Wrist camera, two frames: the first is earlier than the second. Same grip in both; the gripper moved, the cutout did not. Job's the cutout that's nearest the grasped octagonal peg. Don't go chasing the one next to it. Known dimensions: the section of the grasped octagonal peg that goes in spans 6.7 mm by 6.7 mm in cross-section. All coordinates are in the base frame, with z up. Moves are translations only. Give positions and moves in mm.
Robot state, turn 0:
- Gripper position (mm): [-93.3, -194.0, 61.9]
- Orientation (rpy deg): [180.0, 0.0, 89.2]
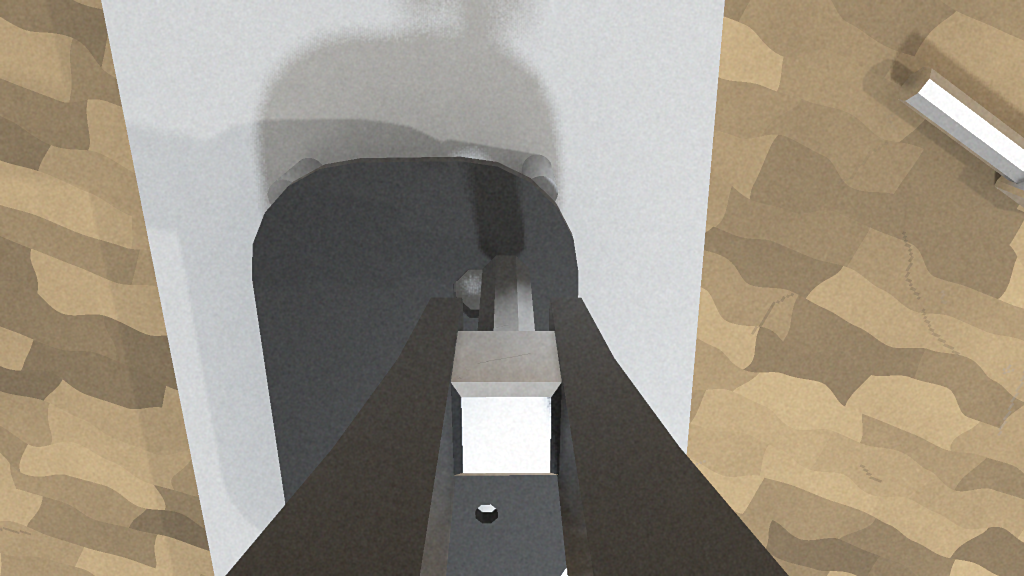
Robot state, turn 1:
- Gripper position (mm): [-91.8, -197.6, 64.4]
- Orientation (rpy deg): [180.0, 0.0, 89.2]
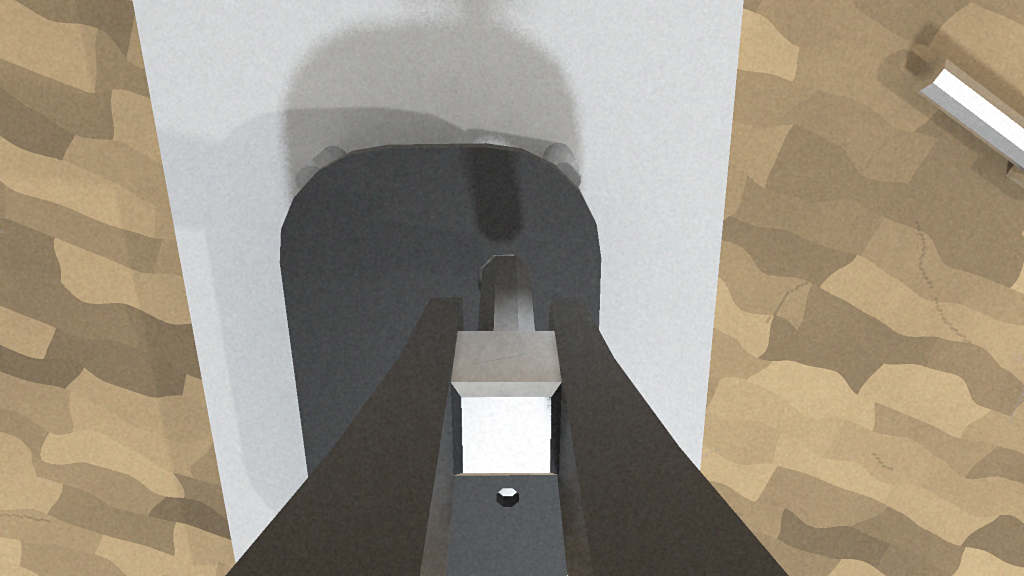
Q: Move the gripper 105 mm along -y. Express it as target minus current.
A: [0.0, -105.0, 0.0]
